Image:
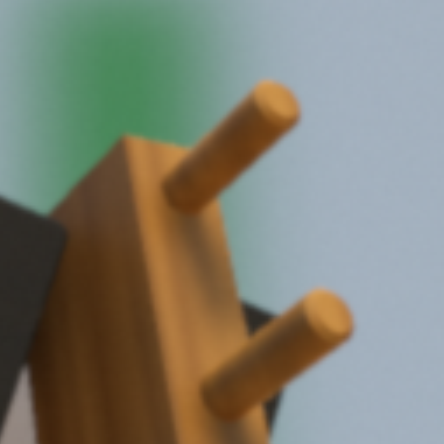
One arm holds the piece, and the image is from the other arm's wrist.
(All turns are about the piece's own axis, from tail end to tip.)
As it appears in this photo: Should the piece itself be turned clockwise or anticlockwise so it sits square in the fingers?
Clockwise
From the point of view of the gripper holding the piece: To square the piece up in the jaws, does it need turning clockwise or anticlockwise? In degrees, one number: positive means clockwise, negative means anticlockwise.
-17
